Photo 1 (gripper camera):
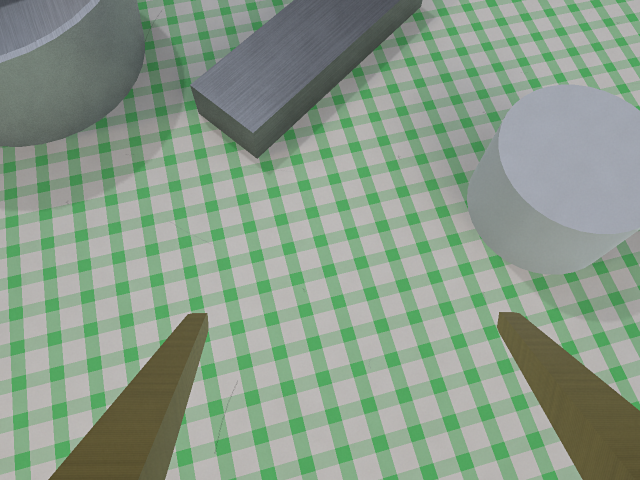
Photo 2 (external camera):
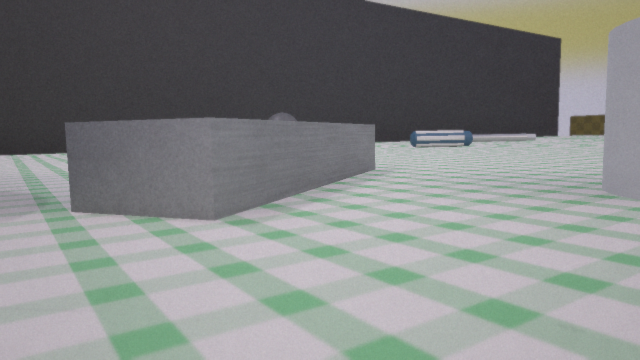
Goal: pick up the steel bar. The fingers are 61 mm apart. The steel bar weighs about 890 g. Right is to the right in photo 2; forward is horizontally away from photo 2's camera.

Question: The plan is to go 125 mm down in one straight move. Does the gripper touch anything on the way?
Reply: Yes
